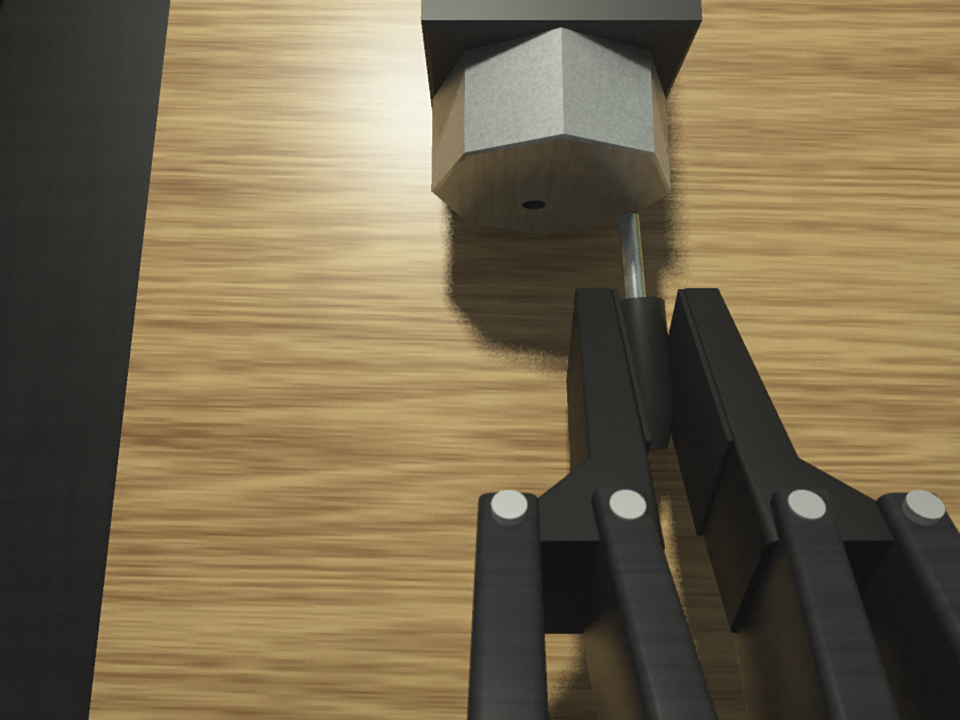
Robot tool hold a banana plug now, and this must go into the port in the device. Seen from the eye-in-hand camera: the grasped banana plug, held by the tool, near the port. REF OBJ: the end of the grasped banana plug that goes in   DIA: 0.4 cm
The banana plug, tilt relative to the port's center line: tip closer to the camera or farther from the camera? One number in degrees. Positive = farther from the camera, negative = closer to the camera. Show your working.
If it were straight, the banana plug would be seen about 69° from end-on
It's seen about 70° from end-on
Its rear end leans 70 - 69 = 1° farther from the camera, so its tip points closer to the camera
Final answer: -1

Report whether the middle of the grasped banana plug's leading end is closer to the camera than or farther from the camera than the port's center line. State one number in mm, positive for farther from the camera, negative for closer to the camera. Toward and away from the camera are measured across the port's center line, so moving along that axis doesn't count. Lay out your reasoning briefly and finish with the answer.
Tip at [628, 214], port at [533, 204]
Gap along the axis ≈ 1.6 mm
Pushed straight in, it lands at [627, 206]
Its miss has a component of 6.5 px farther from the camera
Scale that way ≈ 2.0 px/mm
Offset = 6.5 / 2.0 = 3.2 mm
Final answer: 3.2

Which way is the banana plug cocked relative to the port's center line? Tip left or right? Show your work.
Tip at [628, 214]
30 mm back along its center line: [641, 366]
If it were straight, that would be at [634, 366]
The difference has a component of 7.4 px right
At about 5.47 px/mm, that's 7.4 / 5.47 = 1.4 mm
Its rear end leans asin(1.4 / 30) = 3° that way, so its tip points left
Final answer: left
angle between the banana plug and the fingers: 38 degrees
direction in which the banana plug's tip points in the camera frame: [-0.05, -0.98, 0.18]
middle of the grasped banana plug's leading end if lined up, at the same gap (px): [533, 212]
